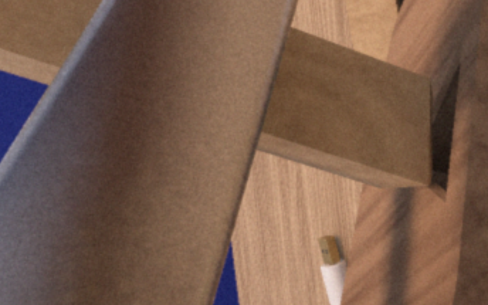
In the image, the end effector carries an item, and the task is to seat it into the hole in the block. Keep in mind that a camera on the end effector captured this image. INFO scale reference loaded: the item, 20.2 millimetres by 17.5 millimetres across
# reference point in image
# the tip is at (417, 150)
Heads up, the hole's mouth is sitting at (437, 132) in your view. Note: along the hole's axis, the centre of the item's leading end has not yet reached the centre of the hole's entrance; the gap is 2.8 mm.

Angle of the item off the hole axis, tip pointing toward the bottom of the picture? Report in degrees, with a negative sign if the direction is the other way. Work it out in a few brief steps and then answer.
Tip at (417, 150)
50 mm back along its center line: (100, 44)
If it were straight, that would be at (96, 65)
The difference has a component of 21.6 px toward the top of the picture
At about 7.47 px/mm, that's 21.6 / 7.47 = 2.9 mm
Its tail end leans asin(2.9 / 50) = 3° that way, so its tip points toward the bottom of the picture
So: 3
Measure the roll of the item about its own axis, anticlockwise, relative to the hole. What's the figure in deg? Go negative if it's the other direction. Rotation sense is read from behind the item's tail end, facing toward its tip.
14
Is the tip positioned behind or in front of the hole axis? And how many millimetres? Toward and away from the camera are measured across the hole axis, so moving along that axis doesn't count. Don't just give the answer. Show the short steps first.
Tip at (417, 150), hole at (437, 132)
Gap along the axis ≈ 2.8 mm
Pushed straight in, it lands at (434, 155)
Its miss has a component of 2.6 px toward the viewer
Scale that way ≈ 1.66 px/mm
Offset = 2.6 / 1.66 = 1.6 mm
So: in front, 1.6 mm
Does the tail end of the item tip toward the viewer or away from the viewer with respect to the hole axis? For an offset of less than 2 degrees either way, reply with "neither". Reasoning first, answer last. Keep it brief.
If it were straight, the item would be seen about 76° from end-on
It's seen about 69° from end-on
Its tail end leans 76 - 69 = 7° toward the viewer, so its tip points away from the viewer
So: toward
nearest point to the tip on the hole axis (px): (421, 128)
